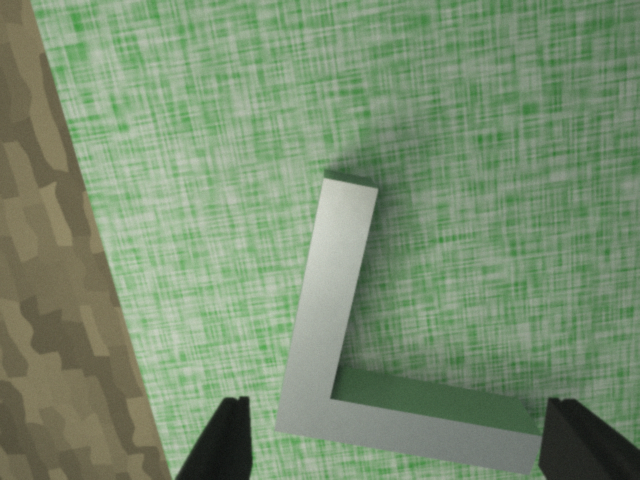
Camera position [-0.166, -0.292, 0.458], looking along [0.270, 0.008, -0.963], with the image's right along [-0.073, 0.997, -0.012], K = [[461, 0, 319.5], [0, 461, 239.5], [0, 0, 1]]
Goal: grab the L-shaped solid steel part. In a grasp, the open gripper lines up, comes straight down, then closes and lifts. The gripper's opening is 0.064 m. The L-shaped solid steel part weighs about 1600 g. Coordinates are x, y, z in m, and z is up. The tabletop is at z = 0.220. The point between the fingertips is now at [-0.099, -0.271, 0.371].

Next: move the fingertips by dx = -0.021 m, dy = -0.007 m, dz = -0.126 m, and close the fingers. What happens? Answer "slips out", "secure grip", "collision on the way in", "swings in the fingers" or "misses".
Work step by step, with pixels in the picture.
Open fingertips: [278, 213] and [414, 213]
Their height above the table: 0.025 m
Way in: clear.
The fingers overlap it by 0.009 m from their tips.
Width at the pads: 0.028 m
Once gripped, the pads press on it about 10° from head-on.
Weight: about 1600 g
Center of mass: [371, 358], 0.082 m horizontally from the middle of where it's gripped
That's more twist than the pads can resist.
Answer: swings in the fingers

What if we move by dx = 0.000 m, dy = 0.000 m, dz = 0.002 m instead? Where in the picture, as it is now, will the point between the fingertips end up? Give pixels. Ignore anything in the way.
[397, 437]
